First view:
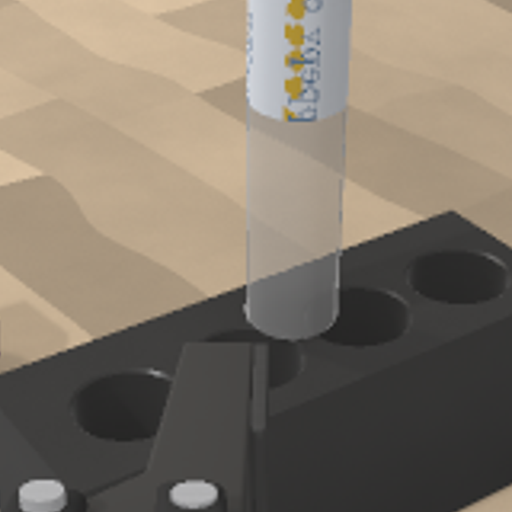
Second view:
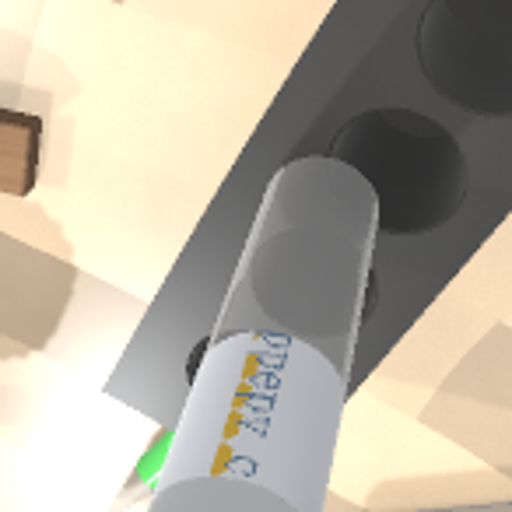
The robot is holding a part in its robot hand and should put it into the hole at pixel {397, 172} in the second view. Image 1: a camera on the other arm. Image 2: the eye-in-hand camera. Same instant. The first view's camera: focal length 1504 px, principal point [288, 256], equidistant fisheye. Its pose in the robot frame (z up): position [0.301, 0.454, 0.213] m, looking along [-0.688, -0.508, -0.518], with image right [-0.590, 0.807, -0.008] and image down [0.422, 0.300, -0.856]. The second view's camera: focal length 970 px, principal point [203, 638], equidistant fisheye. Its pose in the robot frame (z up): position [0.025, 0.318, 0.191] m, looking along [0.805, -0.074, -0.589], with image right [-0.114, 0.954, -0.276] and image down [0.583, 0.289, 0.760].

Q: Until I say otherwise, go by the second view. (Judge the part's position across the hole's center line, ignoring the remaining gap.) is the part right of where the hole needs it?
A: no
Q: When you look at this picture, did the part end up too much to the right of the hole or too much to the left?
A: left
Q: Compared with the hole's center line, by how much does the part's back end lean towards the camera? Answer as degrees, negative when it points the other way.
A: -2
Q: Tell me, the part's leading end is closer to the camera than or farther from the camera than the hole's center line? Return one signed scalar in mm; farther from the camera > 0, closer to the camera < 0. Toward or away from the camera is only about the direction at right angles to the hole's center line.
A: 9.7
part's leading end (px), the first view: [291, 314]
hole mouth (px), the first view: [357, 314]
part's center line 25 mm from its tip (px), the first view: [294, 209]
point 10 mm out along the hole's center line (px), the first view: [358, 272]
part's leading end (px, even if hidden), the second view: [322, 203]
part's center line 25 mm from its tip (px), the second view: [300, 284]
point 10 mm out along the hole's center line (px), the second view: [389, 198]
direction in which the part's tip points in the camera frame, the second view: [0.22, -0.80, 0.56]
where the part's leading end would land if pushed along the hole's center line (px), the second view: [323, 202]
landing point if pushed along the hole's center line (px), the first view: [291, 317]
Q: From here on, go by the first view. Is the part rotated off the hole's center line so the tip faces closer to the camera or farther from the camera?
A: farther
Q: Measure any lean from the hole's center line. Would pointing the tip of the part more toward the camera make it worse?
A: No
